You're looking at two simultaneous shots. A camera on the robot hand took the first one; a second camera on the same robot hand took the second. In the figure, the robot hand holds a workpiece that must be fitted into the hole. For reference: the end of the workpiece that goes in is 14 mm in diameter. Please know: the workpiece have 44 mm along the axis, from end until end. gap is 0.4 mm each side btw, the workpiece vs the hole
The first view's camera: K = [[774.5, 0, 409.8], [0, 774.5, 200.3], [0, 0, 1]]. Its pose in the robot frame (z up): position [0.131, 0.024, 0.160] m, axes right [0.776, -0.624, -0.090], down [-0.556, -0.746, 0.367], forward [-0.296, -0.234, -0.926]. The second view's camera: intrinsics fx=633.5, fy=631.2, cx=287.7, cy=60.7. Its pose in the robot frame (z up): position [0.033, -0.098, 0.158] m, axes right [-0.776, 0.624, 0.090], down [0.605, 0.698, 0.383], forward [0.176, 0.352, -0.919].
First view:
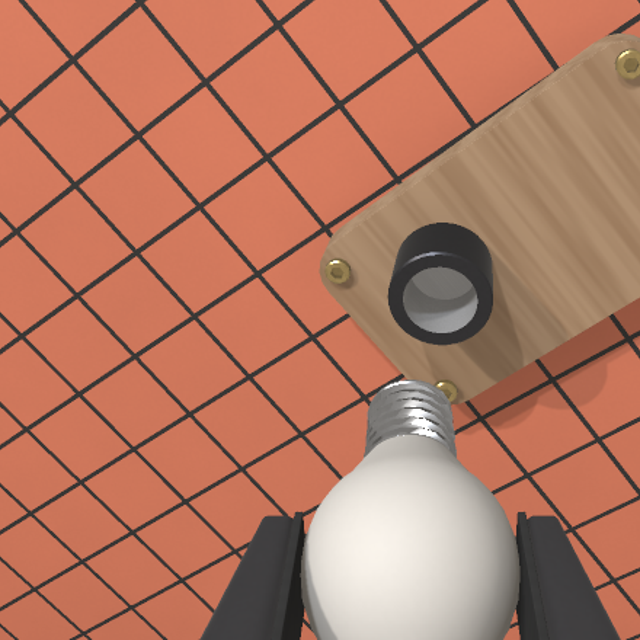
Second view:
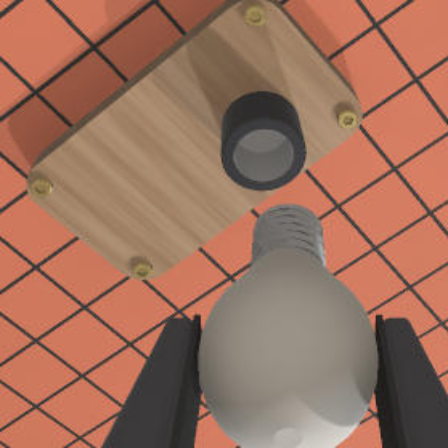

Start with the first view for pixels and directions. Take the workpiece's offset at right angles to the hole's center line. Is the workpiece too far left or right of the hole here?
left

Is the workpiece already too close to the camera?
No

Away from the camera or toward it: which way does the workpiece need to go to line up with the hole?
toward

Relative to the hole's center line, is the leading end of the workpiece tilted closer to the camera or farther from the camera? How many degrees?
0 deg

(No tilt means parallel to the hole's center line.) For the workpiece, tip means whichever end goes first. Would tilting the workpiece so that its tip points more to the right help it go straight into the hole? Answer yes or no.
yes

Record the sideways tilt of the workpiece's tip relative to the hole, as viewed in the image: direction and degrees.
Left, 5°
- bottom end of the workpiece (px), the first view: x=410, y=413
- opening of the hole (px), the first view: x=440, y=300
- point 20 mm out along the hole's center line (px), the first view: x=433, y=356
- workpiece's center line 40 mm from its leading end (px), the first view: x=410, y=635
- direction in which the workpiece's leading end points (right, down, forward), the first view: [0.00, -0.38, 0.93]
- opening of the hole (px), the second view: x=264, y=155
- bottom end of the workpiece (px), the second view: x=288, y=231
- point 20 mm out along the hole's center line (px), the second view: x=269, y=203
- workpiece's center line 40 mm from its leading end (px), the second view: x=288, y=411
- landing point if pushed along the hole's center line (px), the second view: x=275, y=146
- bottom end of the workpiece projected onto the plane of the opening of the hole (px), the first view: x=425, y=311

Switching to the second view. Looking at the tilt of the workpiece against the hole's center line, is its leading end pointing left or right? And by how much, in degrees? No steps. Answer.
right, 5 deg
